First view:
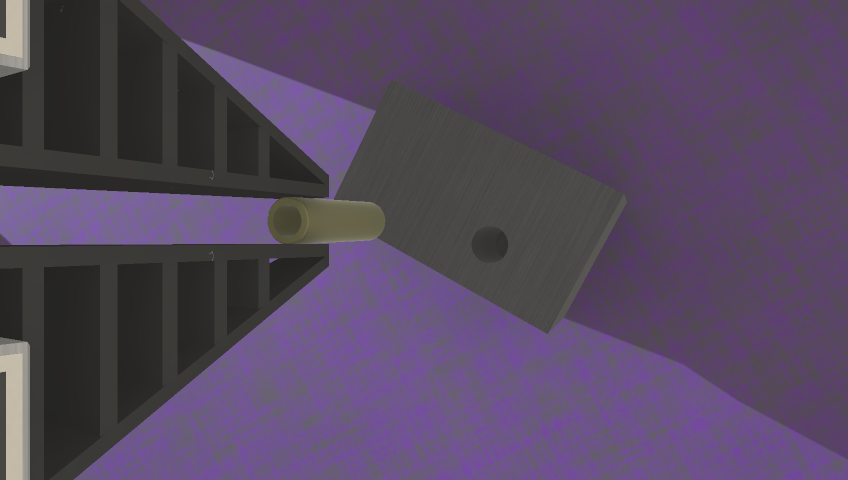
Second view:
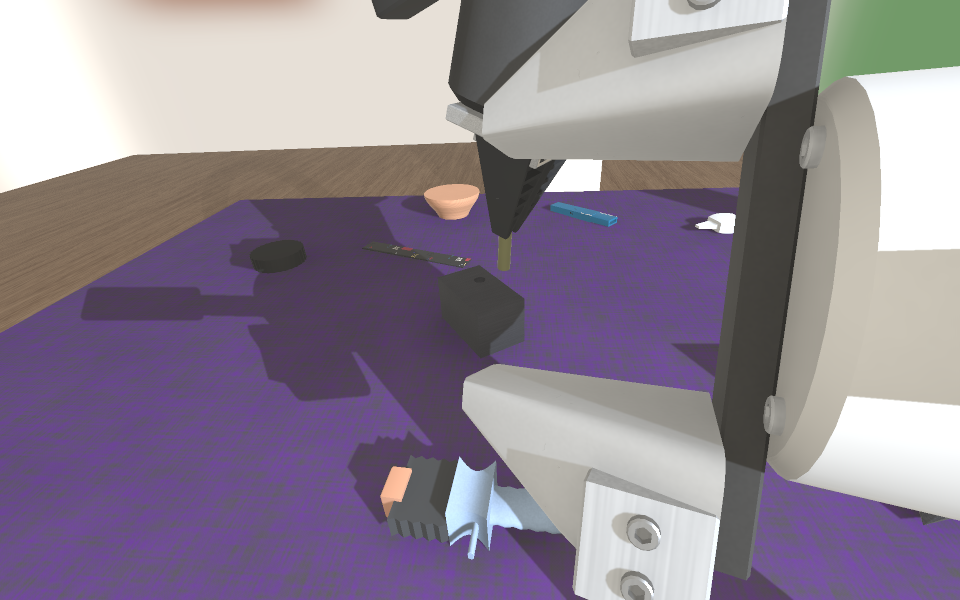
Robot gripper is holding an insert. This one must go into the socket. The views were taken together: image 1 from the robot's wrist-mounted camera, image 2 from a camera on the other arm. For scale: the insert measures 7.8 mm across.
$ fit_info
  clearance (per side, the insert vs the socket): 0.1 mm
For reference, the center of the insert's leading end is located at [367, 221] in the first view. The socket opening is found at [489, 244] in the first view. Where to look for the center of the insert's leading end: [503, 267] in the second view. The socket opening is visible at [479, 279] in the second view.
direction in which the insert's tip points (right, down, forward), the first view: [0.35, -0.02, 0.94]
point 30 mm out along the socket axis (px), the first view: [454, 245]
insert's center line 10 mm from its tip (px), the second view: [504, 253]
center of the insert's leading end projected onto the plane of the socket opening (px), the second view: [504, 290]
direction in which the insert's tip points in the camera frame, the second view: [-0.02, 0.85, 0.53]
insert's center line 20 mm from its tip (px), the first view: [319, 220]
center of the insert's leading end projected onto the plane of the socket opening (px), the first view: [393, 223]
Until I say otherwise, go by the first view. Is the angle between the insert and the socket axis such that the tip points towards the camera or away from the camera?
towards
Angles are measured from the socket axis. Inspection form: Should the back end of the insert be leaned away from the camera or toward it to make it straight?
The back end should be leaned 4° toward the camera.
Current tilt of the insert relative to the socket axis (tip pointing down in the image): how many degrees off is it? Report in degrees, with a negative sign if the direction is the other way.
-1
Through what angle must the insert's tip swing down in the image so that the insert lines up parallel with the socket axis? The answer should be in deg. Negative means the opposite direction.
1
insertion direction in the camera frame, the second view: [0.05, 0.86, 0.51]
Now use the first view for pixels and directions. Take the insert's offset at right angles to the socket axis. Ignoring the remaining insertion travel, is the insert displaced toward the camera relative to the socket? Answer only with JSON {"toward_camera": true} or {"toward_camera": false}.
{"toward_camera": false}
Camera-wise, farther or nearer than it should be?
Farther
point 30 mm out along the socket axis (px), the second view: [477, 238]
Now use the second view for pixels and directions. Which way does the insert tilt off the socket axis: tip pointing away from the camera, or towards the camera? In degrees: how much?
1° away
